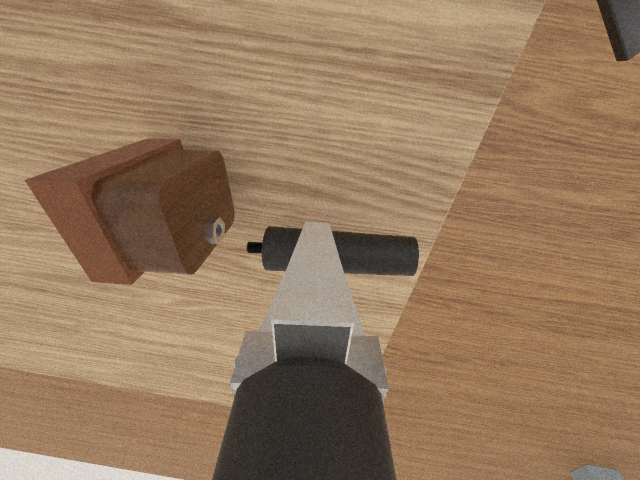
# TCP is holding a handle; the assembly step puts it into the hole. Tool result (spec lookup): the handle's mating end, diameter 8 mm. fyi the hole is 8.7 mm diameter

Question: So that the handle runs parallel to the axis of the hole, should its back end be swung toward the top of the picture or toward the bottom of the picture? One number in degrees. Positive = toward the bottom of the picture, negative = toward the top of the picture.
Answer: 0
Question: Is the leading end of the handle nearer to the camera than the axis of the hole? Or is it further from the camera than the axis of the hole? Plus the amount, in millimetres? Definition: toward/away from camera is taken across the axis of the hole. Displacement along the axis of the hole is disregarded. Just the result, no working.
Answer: further, 6 mm
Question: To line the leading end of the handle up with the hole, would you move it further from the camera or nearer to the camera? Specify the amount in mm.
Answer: nearer, 6 mm
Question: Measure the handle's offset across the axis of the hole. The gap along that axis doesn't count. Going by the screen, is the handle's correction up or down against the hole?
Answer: The correction is up on the screen.
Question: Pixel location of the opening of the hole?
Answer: (219, 230)
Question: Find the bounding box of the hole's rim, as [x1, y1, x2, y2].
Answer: [216, 224, 222, 237]
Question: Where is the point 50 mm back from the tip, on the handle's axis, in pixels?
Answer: (321, 251)
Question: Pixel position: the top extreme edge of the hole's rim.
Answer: (219, 224)
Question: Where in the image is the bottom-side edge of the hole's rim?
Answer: (218, 237)
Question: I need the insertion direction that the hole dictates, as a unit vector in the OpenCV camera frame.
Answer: [-1.00, -0.05, 0.08]
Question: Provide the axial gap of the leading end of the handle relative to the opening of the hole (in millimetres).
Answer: 18 mm
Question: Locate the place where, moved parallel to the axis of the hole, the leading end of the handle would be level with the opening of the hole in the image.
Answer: (222, 245)
